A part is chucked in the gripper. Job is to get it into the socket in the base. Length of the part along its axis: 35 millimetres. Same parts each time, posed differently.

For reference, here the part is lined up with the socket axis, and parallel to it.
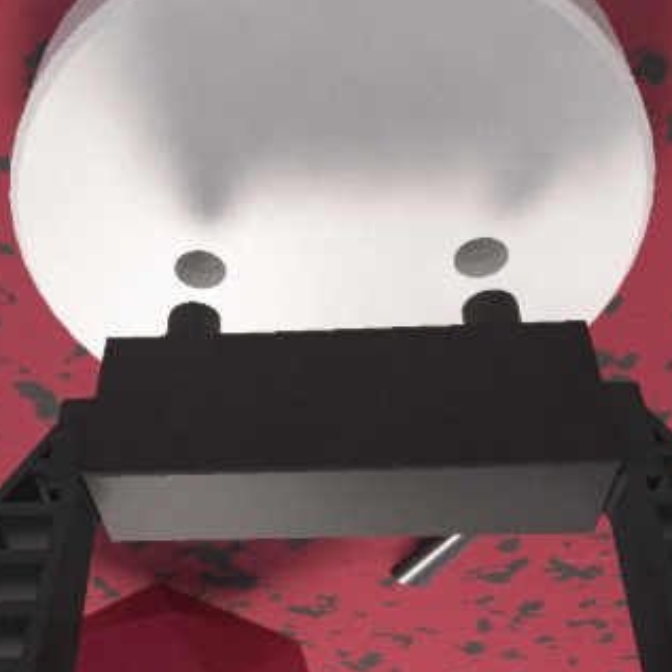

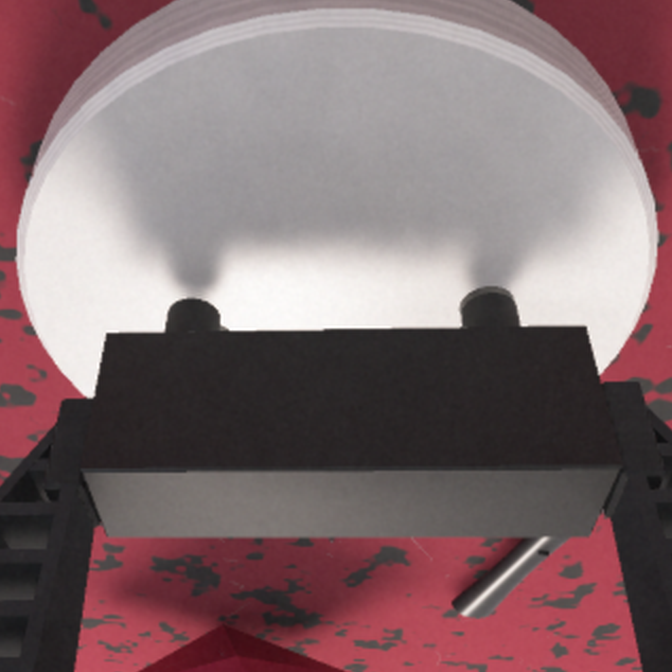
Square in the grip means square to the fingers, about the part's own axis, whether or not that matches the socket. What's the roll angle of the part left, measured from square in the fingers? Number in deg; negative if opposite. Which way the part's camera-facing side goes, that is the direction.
-2
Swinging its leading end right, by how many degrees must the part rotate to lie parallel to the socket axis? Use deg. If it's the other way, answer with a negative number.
0
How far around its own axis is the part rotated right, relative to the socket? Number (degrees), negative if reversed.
9
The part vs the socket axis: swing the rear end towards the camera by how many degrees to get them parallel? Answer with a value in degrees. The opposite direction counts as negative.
0
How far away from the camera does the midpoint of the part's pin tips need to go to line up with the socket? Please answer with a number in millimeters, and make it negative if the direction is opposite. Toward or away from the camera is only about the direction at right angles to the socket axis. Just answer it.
6.3
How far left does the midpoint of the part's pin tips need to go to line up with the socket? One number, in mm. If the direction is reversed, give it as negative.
-0.7
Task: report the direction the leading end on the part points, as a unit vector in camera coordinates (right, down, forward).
[0.03, -0.79, 0.61]

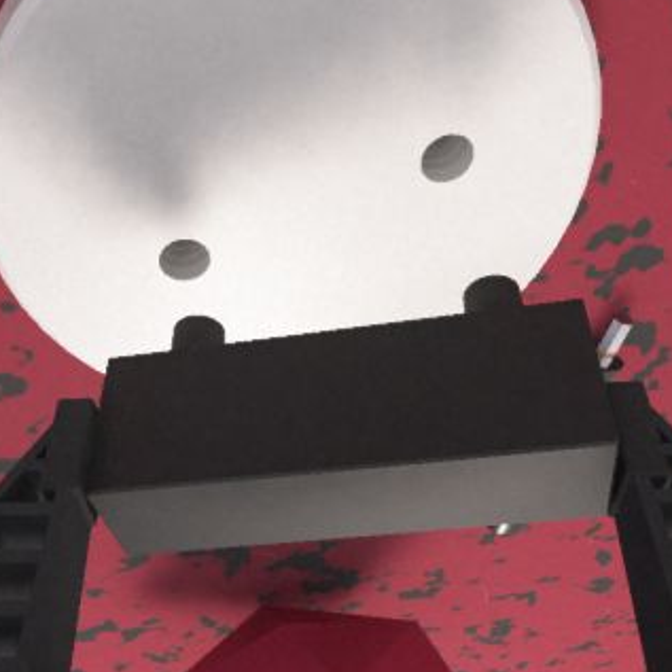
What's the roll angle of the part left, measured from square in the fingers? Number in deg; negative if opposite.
7
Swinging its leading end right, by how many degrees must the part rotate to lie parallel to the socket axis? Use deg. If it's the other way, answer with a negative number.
-11
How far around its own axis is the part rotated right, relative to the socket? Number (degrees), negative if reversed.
7
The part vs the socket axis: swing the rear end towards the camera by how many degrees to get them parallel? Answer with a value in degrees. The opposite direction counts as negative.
1
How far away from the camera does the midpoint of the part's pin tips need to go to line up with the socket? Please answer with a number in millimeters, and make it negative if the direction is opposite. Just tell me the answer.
-6.6
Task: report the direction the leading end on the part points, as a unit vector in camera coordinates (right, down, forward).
[0.03, -0.79, 0.61]

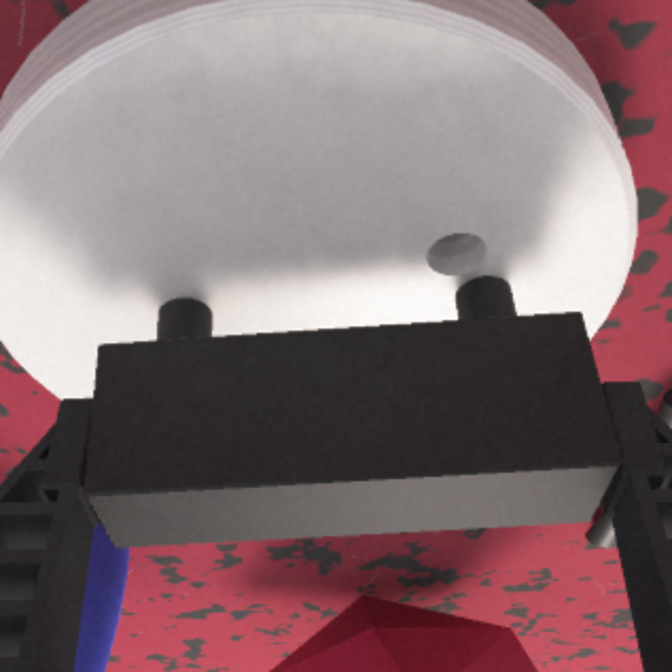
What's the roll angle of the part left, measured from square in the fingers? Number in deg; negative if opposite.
0
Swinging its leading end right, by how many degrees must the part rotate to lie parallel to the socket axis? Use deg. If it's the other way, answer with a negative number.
0
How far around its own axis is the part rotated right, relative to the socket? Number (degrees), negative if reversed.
26
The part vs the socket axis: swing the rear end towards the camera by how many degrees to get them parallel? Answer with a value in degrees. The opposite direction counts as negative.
2
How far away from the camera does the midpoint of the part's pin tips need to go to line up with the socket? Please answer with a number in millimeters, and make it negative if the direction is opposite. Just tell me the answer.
2.2
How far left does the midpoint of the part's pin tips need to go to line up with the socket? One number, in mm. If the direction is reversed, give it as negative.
2.2
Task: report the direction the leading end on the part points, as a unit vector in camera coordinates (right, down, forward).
[-0.02, -0.85, 0.53]

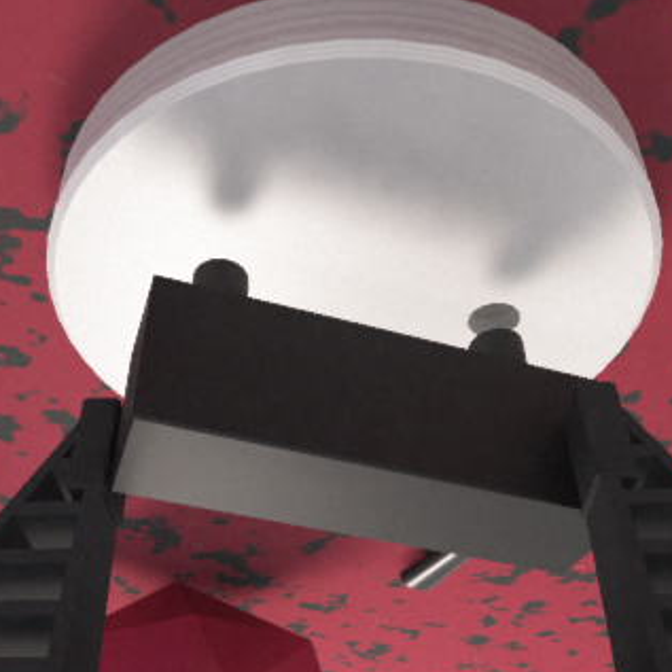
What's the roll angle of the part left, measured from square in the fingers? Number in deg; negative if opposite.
-22
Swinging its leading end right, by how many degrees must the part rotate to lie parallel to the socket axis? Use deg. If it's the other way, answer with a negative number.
1
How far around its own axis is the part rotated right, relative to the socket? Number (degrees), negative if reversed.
22
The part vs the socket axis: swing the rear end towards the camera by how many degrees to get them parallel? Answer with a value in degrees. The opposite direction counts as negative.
-3
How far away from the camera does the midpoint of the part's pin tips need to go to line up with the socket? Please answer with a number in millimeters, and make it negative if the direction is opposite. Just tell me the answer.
11.8
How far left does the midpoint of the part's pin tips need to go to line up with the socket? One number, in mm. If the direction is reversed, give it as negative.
0.8
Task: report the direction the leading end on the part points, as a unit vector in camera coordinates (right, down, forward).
[0.03, -0.79, 0.61]

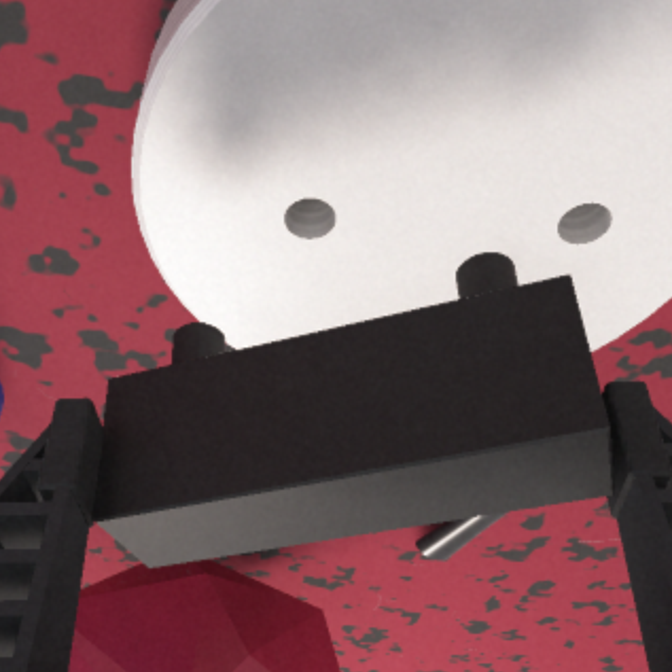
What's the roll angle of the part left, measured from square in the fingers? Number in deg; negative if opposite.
15
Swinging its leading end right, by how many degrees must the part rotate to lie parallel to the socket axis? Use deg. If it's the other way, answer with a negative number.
1
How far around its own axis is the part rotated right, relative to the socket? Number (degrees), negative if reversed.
-20
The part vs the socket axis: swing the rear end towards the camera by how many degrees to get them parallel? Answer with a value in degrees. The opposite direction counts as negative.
5
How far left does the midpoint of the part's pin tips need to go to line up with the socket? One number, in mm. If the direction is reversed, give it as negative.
-18.6
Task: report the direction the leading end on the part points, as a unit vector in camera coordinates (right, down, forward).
[0.00, -0.83, 0.55]

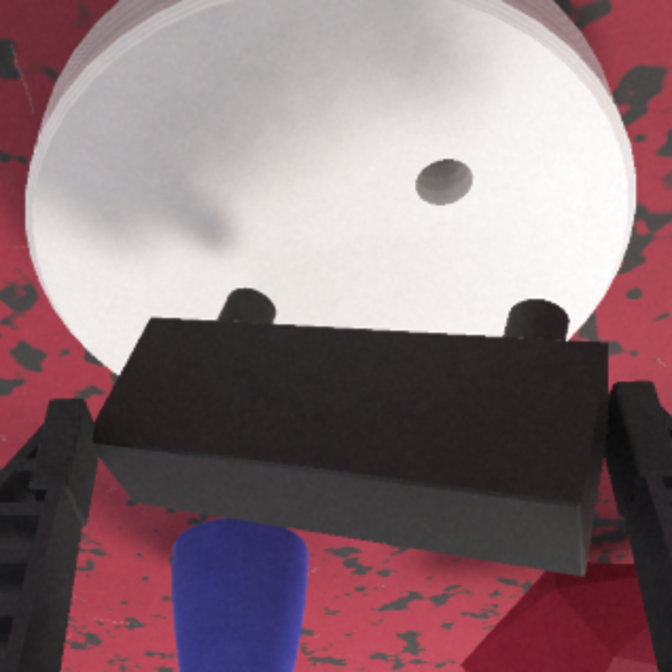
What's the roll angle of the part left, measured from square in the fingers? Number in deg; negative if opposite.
13
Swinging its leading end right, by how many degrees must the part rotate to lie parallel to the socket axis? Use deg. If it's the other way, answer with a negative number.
-19
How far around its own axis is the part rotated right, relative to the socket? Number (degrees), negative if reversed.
34
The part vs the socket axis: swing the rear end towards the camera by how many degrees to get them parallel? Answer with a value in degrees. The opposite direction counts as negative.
1
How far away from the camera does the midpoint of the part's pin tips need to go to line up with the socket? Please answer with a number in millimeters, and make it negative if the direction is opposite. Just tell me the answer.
5.2
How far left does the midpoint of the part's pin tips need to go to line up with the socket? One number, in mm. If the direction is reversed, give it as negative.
6.2
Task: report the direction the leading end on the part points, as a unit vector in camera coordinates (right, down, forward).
[0.33, -0.79, 0.51]

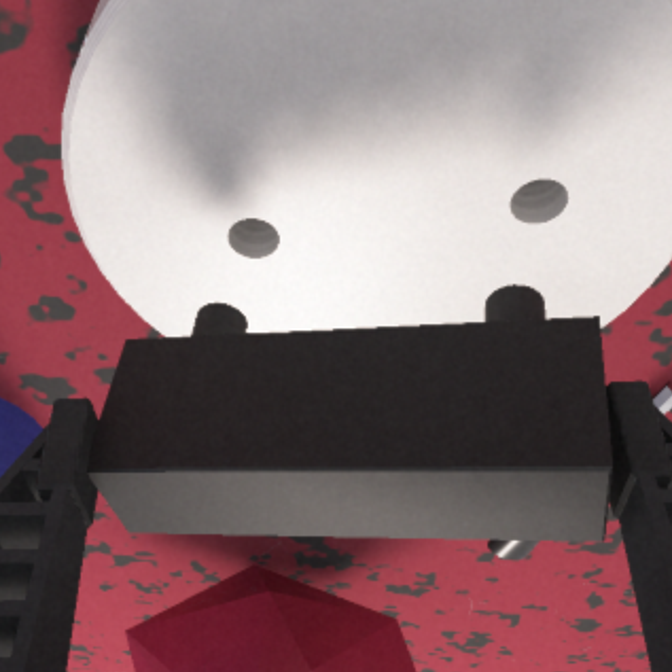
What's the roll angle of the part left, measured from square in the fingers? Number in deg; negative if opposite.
9
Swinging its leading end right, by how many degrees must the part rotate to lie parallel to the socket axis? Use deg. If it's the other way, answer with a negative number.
-5
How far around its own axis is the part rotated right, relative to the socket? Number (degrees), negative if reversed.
-1
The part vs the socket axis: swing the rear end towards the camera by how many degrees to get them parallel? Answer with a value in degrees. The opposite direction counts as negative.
0
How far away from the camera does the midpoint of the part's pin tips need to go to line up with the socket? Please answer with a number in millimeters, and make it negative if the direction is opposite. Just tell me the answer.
-4.6
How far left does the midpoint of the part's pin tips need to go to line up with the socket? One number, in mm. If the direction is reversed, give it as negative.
-4.7
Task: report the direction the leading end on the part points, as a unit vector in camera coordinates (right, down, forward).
[0.16, -0.80, 0.59]
